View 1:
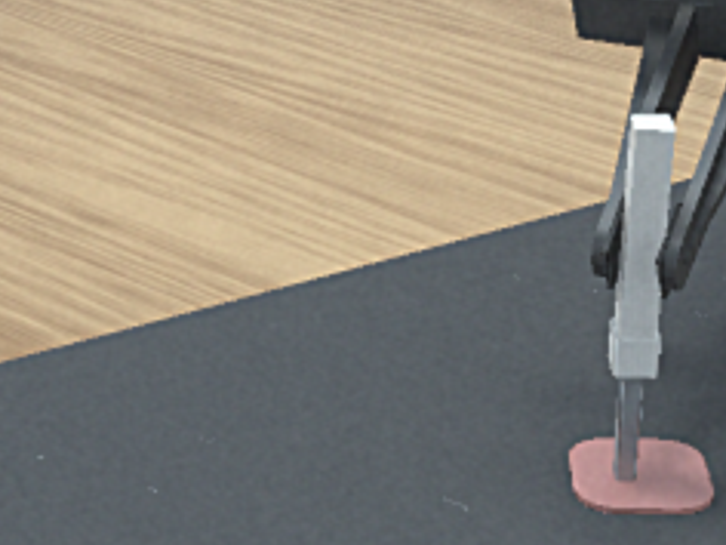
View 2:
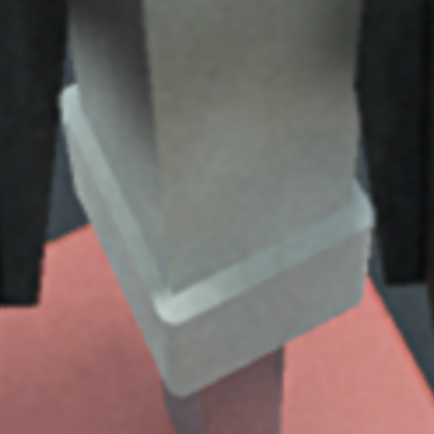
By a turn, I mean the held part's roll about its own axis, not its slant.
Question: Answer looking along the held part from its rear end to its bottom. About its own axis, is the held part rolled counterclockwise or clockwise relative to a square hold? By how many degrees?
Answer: Counterclockwise, 24°
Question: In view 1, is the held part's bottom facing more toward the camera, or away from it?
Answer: Away
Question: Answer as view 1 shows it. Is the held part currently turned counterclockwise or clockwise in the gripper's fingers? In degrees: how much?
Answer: Counterclockwise, 24°
